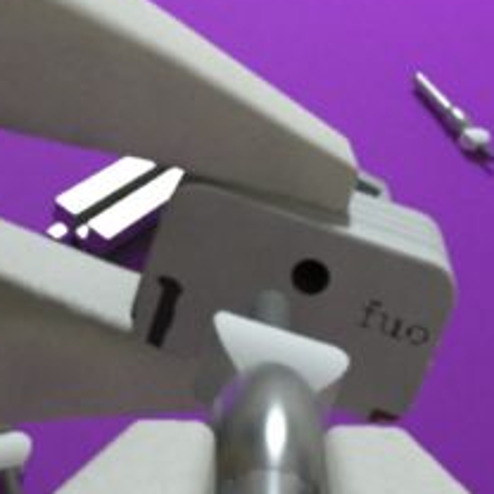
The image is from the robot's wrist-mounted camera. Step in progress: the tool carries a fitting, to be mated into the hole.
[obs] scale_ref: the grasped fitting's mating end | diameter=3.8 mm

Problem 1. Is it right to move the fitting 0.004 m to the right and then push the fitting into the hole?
No. Swing the fitting's tail end 4 degrees to the left, pivoting on its leading end. Then make that move, and guide it straight in.
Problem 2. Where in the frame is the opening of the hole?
(310,277)
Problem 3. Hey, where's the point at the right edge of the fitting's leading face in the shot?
(289,309)
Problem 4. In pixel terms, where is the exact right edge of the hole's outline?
(329,279)
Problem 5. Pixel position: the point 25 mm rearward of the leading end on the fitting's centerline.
(267,451)
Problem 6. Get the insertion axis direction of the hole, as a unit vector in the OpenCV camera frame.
[0.11, -0.23, 0.97]
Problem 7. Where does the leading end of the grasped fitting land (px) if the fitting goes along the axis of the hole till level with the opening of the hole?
(276,272)
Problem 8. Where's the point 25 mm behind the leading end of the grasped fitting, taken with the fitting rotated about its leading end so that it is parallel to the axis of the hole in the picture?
(245,454)
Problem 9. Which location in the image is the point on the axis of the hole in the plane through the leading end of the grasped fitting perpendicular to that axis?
(307,312)
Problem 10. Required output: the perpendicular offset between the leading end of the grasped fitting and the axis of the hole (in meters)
0.004 m
